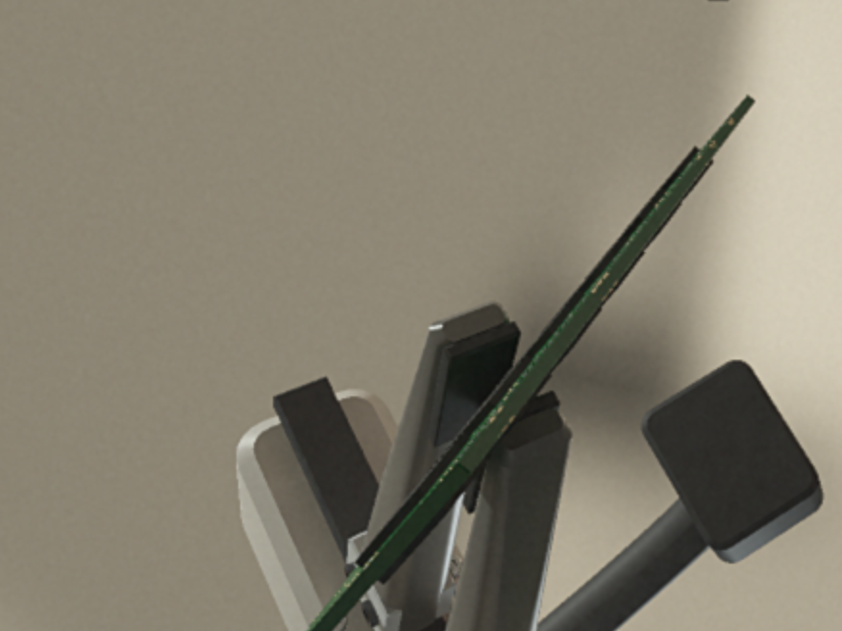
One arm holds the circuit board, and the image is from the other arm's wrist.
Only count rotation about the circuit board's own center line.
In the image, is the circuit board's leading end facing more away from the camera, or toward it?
toward

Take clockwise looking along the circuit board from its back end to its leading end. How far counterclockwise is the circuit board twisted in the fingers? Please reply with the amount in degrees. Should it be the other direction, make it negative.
-31

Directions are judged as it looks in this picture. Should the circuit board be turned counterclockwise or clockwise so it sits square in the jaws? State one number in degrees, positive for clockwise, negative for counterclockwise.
31

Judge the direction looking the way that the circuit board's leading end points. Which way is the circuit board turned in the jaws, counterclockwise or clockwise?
clockwise

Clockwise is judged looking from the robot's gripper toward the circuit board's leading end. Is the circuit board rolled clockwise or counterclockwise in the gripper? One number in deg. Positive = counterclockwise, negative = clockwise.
-31
